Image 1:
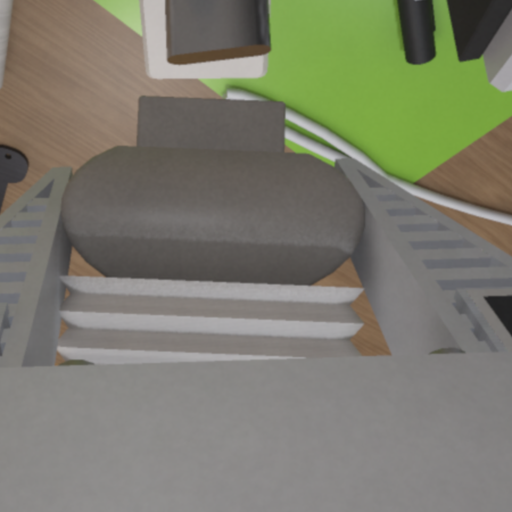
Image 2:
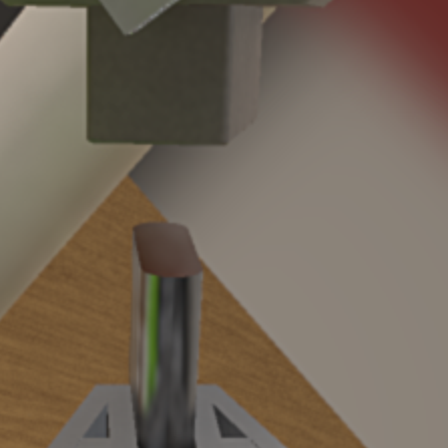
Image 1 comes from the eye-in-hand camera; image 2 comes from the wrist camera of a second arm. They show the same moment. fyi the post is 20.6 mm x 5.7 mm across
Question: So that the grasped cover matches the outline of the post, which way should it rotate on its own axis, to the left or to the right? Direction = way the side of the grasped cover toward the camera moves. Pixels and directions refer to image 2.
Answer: right

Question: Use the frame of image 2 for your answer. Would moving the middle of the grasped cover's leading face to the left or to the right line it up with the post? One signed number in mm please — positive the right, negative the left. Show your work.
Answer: Leading end at [179, 130], post at [165, 247]
Gap along the axis ≈ 10.7 mm
Pushed straight on, it lands at [175, 242]
Its miss has a component of 9.5 px to the right
Scale that way ≈ 10.23 px/mm
Offset = 9.5 / 10.23 = 0.9 mm
Final answer: -0.9

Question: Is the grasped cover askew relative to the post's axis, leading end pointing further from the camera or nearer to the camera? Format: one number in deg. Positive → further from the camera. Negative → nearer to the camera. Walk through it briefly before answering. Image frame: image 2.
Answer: If it were straight, the grasped cover would be seen about 81° from end-on
It's seen about 85° from end-on
Its back end leans 85 - 81 = 4° further from the camera, so its leading end points nearer to the camera
Final answer: -4

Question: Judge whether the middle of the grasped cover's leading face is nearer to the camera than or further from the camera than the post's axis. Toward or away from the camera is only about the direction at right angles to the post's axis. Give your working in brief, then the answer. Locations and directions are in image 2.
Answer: Image 2: leading end at [179, 130], post at [165, 247]
Image 1: leading end at [209, 107], post at [218, 55]
Let g be the gap along the axis, d the offset away from image 2's camera, and s the offset to the right in image 2
s ≈ 0.9 mm
In image 2 it looks 10.9 mm out along the axis: 0.97 g + 0.25 d = 10.9
In image 1 it looks -2.1 mm across the axis (right is positive): -1.0 d - 0.05 s = -2.1
Solving: g = 10.7 mm, d = 2.1 mm
Final answer: further

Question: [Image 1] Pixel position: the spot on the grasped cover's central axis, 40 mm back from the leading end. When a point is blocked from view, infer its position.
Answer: [202, 317]

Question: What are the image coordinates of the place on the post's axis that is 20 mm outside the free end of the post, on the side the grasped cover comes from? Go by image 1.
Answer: [222, 155]

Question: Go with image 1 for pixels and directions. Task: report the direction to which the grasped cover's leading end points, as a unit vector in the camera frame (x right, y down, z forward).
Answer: [0.04, -0.99, 0.12]

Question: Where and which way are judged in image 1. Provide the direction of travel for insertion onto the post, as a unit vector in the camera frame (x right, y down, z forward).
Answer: [-0.03, -0.99, 0.14]

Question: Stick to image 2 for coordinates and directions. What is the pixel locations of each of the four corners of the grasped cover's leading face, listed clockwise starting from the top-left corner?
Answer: [84, 143], [142, 118], [258, 120], [228, 146]

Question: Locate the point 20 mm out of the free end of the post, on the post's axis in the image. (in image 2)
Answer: [173, 28]

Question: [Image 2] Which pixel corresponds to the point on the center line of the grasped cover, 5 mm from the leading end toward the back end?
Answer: [181, 74]

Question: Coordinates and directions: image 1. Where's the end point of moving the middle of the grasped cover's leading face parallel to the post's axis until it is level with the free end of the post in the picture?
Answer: [207, 54]

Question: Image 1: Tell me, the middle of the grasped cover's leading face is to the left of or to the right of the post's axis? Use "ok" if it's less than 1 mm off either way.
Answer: left

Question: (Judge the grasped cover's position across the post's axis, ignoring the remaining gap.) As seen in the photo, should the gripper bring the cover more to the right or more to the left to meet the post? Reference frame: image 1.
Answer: It should bring it more to the right.
